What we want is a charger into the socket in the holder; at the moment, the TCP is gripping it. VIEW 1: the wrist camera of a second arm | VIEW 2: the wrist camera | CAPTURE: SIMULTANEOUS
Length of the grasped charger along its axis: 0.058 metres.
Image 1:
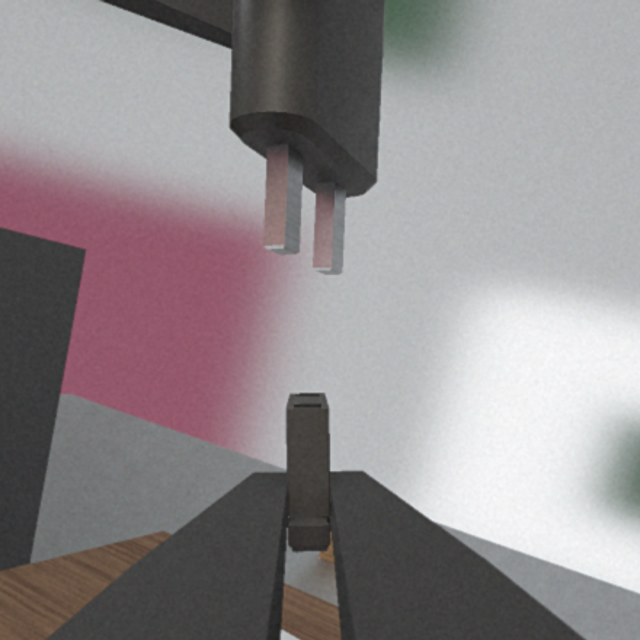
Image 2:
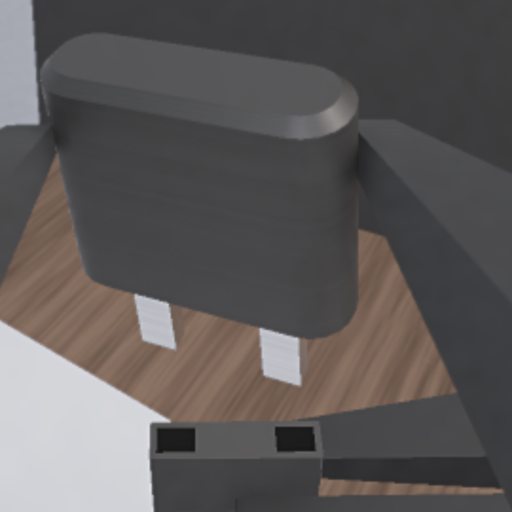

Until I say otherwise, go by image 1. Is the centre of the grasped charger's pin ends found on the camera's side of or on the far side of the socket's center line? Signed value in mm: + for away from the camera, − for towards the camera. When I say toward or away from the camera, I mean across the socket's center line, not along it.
2.3
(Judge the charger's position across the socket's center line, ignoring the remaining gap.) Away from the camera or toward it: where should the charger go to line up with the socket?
Toward it
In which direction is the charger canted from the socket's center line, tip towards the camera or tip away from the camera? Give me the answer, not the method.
Towards
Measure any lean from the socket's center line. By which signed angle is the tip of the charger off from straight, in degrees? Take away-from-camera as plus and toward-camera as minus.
-5°
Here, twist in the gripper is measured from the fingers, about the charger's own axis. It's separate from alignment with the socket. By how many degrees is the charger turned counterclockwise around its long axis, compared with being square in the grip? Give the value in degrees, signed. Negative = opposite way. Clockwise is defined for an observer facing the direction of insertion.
-23
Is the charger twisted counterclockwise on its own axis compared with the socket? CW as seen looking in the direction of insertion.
No
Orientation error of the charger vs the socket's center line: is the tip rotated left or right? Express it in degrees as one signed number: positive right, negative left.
-3
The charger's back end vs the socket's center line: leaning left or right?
Right
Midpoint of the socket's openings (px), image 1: [307, 400]
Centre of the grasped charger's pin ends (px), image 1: [306, 263]
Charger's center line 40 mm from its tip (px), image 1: [315, 43]
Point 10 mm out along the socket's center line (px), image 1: [306, 346]
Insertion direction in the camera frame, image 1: [0.02, 0.99, 0.13]
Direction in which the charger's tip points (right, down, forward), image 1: [-0.04, 1.00, 0.05]
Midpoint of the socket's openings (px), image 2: [235, 439]
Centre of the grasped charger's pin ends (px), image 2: [223, 354]
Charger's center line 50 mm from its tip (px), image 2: [195, 120]
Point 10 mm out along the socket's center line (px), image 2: [236, 408]
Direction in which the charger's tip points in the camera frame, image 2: [0.10, 0.83, 0.54]
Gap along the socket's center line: 25.4 mm
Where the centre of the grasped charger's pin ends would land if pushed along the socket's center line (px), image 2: [223, 438]
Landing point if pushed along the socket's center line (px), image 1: [308, 398]
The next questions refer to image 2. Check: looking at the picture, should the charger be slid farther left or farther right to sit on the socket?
Farther right
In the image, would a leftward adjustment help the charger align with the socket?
No
